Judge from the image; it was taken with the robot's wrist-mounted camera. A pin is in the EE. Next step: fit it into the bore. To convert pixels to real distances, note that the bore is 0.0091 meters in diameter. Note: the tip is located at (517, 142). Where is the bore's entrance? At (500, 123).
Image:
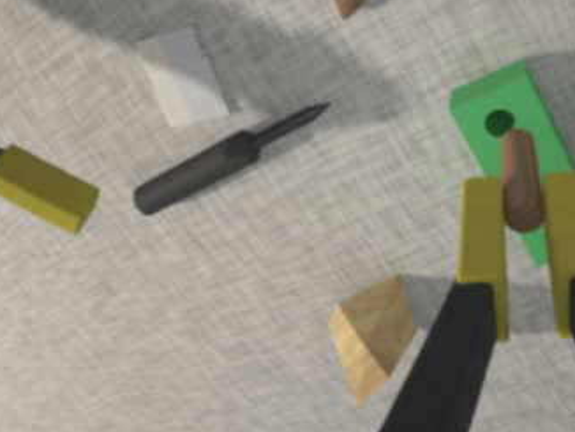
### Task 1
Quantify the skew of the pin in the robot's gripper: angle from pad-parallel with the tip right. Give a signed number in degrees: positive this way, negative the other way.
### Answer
0

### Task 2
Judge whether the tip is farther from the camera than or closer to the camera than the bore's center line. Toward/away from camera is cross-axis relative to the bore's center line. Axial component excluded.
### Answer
Closer

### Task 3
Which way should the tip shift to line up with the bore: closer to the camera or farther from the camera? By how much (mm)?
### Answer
Farther, 4.0 mm

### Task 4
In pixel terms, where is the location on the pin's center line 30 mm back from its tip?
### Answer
(523, 207)

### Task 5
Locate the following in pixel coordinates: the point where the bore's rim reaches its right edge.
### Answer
(516, 122)

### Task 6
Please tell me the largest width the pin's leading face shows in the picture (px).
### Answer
27 px

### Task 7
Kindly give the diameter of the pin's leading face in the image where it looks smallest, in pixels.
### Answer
24 px

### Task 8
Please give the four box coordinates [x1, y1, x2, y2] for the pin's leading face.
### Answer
[503, 130, 531, 154]

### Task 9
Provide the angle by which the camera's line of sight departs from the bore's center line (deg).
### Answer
26°

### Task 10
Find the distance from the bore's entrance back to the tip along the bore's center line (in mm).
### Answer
19.6 mm
